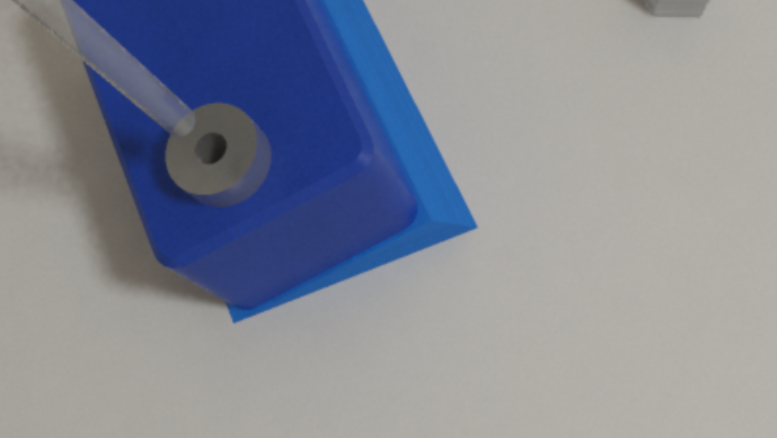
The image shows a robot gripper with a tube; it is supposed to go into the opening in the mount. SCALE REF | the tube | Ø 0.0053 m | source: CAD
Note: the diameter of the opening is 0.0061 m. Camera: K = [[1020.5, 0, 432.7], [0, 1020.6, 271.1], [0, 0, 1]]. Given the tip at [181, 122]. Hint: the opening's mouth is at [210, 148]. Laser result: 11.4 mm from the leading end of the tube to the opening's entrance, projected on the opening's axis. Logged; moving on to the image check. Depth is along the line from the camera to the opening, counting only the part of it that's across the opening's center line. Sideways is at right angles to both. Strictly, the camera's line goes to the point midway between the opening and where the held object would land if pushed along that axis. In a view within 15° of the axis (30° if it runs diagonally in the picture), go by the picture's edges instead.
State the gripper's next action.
It's lined up and straight, so slide it straight in.
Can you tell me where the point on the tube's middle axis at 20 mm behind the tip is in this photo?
[119, 67]
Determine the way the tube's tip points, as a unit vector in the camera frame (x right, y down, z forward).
[0.23, 0.27, 0.93]
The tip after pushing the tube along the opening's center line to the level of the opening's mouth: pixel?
[210, 148]
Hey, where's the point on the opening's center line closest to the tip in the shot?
[181, 122]
